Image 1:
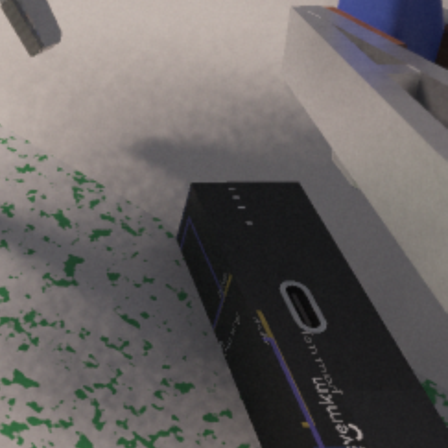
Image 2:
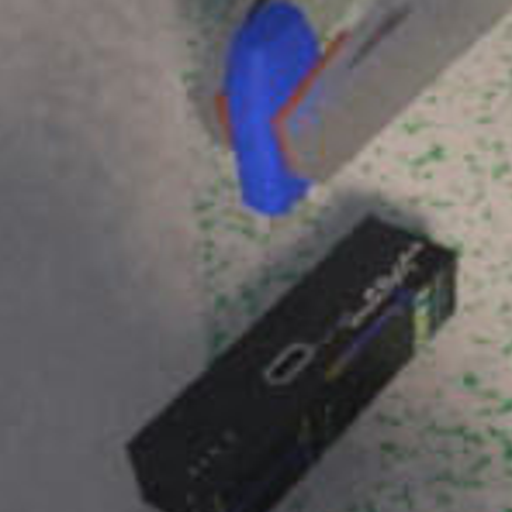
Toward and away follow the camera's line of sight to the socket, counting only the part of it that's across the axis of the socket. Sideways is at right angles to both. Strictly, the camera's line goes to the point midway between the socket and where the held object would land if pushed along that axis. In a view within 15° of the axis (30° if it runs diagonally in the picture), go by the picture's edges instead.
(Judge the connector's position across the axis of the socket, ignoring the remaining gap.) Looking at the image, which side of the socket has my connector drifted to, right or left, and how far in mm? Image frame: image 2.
Right, 3 mm

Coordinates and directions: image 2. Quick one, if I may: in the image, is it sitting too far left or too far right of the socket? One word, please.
right

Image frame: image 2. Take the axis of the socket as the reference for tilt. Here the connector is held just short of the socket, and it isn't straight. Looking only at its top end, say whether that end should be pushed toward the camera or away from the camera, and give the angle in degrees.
Away from the camera, 5.6°
